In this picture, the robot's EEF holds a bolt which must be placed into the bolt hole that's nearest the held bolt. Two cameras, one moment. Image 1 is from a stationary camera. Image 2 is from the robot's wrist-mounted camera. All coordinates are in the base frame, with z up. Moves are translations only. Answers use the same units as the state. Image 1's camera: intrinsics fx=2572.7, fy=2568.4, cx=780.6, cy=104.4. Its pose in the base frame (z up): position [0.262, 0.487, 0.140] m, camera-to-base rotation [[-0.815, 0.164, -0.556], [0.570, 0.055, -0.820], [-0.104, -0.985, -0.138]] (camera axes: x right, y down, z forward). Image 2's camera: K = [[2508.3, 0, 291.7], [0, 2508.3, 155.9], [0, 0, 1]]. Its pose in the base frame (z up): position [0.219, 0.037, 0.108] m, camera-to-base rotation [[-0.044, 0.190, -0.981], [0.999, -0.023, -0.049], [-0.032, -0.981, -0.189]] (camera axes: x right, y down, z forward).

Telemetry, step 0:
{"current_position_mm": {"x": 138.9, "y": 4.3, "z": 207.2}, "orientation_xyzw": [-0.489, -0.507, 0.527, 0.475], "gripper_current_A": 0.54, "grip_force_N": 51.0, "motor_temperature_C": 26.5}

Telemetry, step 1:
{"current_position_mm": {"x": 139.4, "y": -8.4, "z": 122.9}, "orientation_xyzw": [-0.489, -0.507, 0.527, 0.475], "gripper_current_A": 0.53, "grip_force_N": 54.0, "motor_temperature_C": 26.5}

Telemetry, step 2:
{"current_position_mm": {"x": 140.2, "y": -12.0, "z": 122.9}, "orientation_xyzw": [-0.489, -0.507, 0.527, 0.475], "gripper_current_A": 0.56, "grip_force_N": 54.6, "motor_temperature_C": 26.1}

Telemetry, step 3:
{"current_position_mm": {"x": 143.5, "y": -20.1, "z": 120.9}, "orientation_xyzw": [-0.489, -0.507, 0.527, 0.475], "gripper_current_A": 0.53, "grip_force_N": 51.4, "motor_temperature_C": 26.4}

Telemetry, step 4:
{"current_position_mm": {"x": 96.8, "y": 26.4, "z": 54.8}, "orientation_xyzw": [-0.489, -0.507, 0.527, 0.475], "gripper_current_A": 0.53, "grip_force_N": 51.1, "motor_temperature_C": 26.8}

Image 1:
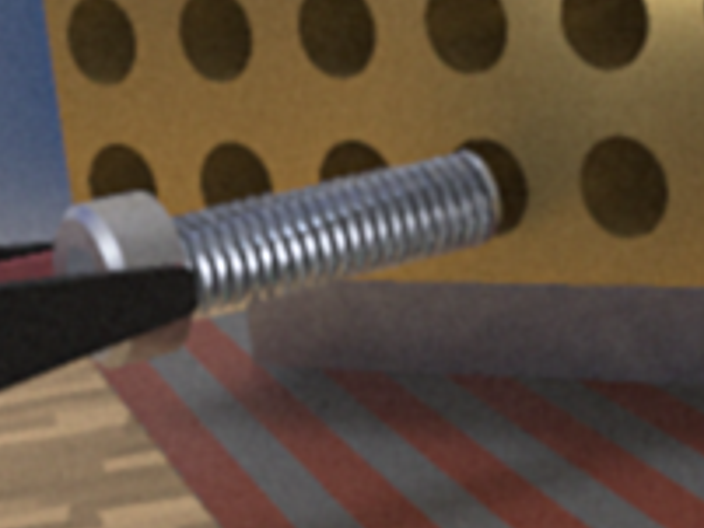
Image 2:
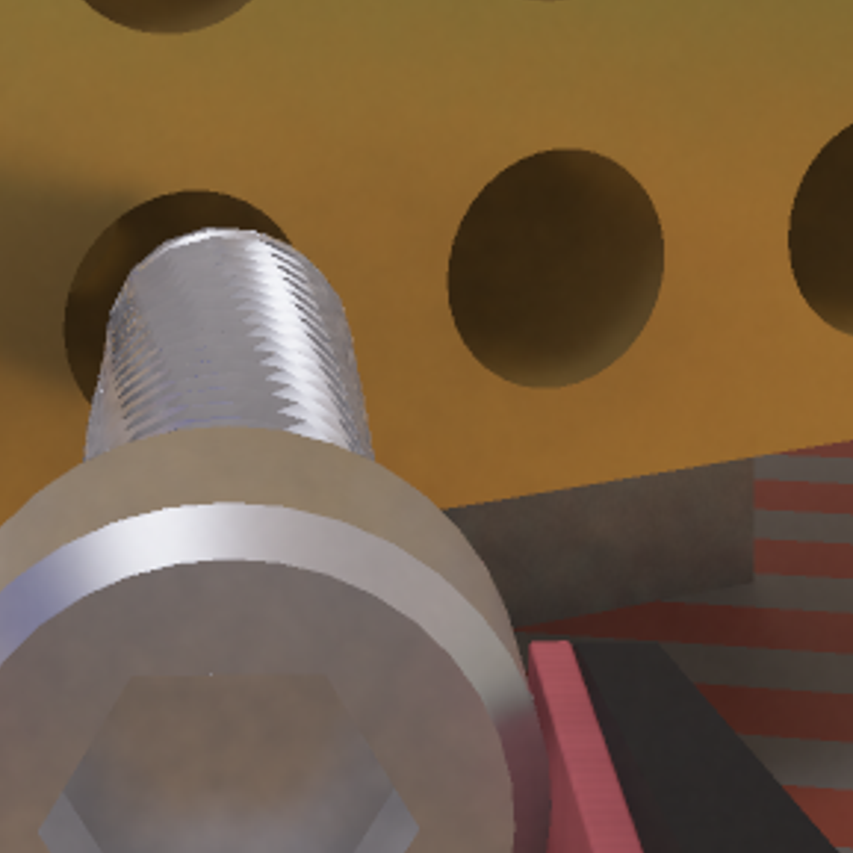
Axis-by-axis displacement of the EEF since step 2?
{"x": -43.4, "y": 38.4, "z": -68.1}
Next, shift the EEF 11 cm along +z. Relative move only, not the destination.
{"x": 0.0, "y": 0.0, "z": 110.0}
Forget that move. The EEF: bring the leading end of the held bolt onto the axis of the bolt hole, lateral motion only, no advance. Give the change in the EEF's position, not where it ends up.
{"x": 0.5, "y": -1.2, "z": 1.0}
